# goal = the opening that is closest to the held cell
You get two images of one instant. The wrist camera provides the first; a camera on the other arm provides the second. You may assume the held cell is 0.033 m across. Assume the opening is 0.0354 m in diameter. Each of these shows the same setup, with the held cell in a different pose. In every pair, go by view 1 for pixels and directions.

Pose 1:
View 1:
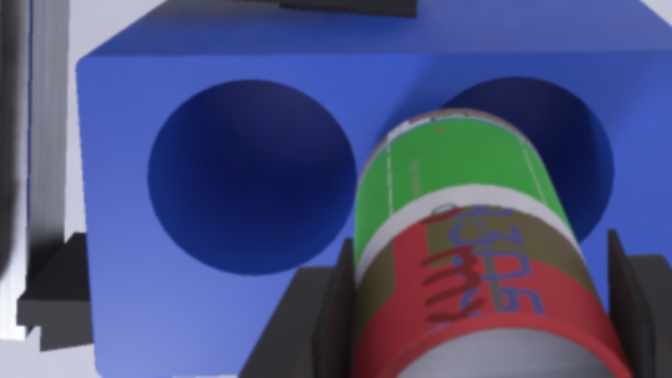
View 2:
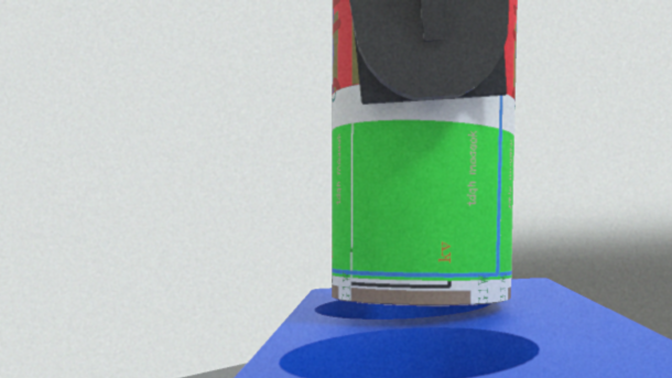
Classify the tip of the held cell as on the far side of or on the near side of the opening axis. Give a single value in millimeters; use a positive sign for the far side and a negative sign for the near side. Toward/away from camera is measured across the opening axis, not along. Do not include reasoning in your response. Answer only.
1.4

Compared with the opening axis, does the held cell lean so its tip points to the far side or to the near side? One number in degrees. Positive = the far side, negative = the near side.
-4

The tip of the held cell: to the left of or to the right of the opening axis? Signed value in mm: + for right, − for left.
-11.0
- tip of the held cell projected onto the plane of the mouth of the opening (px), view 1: [452, 193]
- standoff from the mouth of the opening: 2.5 mm

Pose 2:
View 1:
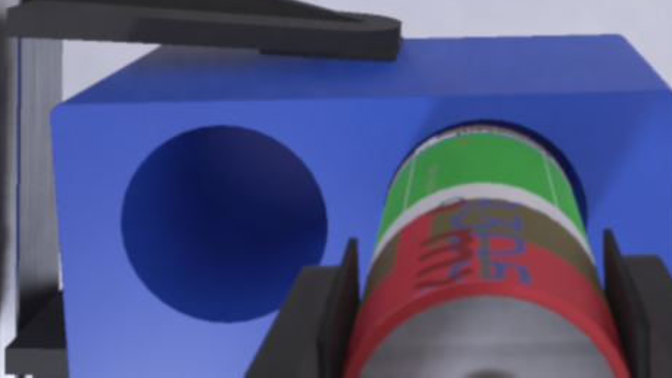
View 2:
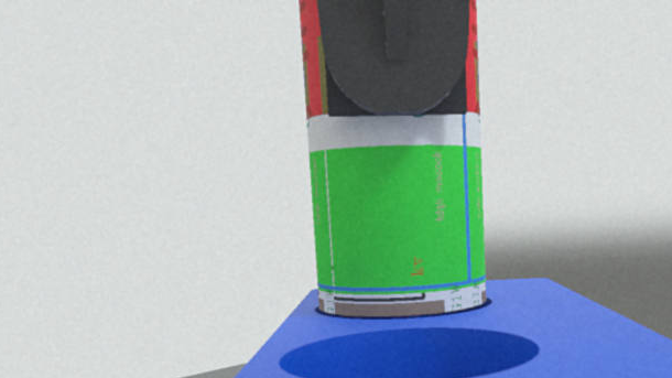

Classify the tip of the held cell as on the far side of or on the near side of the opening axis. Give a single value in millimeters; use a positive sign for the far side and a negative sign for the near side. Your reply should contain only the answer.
-0.2

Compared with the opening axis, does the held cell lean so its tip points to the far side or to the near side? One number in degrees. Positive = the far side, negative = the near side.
0

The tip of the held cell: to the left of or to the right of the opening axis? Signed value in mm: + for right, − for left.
-0.9
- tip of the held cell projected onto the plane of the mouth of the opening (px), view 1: [480, 218]
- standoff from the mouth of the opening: 0.2 mm
